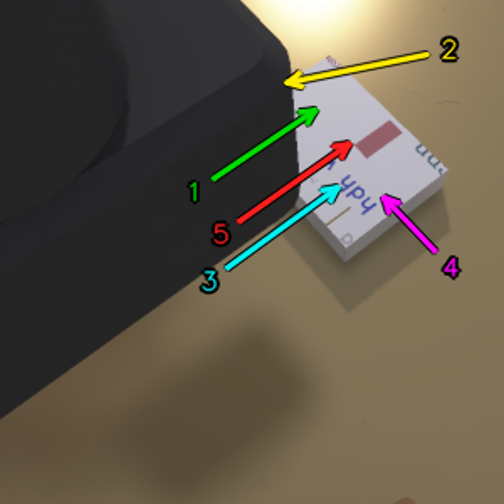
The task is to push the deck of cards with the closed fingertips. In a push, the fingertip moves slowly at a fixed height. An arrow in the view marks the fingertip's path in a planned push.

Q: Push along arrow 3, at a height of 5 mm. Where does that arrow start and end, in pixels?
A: From (227, 267) to (337, 187)

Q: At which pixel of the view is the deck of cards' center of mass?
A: (337, 152)

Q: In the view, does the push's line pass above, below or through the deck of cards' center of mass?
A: Below it

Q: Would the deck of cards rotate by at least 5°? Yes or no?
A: Yes
